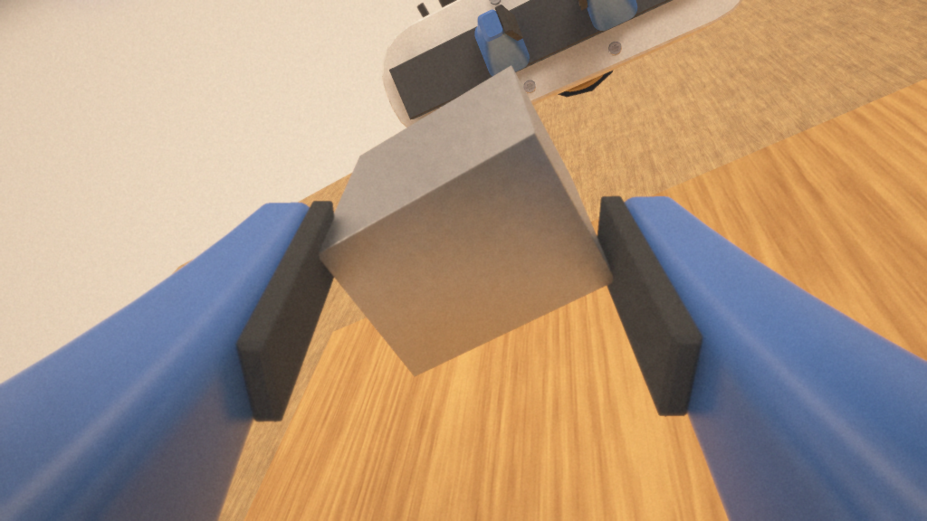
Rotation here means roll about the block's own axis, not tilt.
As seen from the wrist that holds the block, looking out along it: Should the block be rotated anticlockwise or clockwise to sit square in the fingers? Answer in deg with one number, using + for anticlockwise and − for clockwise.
-30
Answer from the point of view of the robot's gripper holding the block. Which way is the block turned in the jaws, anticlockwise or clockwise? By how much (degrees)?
anticlockwise, 30°
